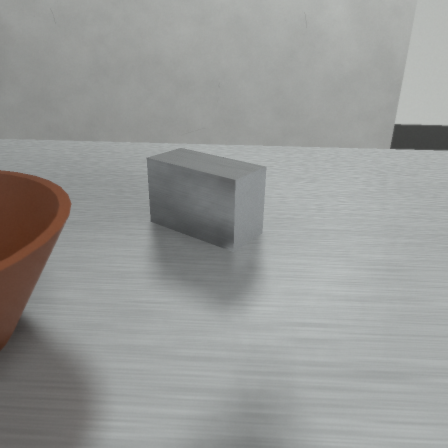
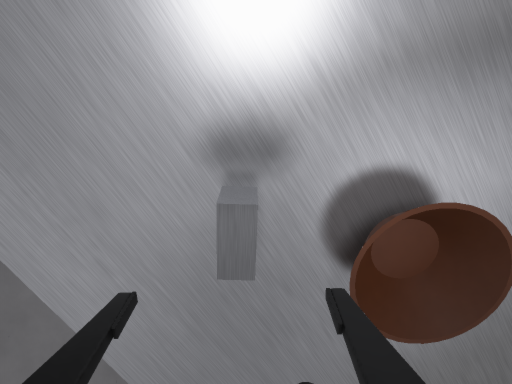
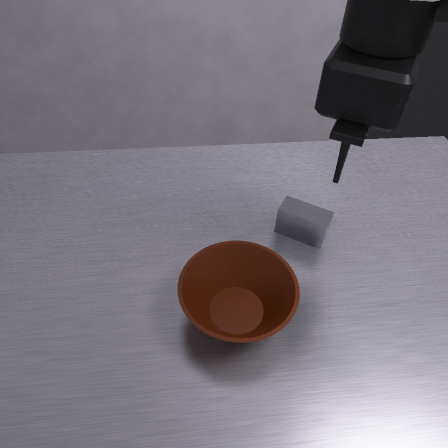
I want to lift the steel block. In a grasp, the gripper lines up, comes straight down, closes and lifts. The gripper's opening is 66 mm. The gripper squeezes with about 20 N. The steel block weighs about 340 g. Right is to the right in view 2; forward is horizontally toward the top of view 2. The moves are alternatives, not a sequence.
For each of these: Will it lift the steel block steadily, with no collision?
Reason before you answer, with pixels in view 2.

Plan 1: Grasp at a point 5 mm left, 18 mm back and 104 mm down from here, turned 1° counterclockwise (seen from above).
Open fingertips: [188, 220] and [283, 217]
Their height above the table: 7 mm
Way in: clear.
The fingers overlap it by 27 mm from their tips.
Width at the pads: 24 mm
Once gripped, the pads press on it head-on.
Weight: about 340 g
Center of mass: [238, 231], 5 mm horizontally from the middle of where it's gripped
The pads can hold that.
Answer: Yes.

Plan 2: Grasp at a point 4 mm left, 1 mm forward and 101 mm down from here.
Open fingertips: [186, 196] and [286, 194]
Their height above the table: 10 mm
Way in: clear.
The fingers overlap it by 24 mm from their tips.
Width at the pads: 24 mm
Once gripped, the pads press on it head-on.
Weight: about 340 g
Center of mass: [238, 231], 23 mm horizontally from the middle of where it's gripped
The pads can hold that.
Answer: Yes.

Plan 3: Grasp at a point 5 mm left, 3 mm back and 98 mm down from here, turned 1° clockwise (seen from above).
Open fingertips: [185, 202] and [285, 201]
Their height above the table: 13 mm
Way in: clear.
The fingers overlap it by 20 mm from their tips.
Width at the pads: 24 mm
Once gripped, the pads press on it head-on.
Weight: about 340 g
Center of mass: [238, 231], 20 mm horizontally from the middle of where it's gripped
The pads can hold that.
Answer: Yes.
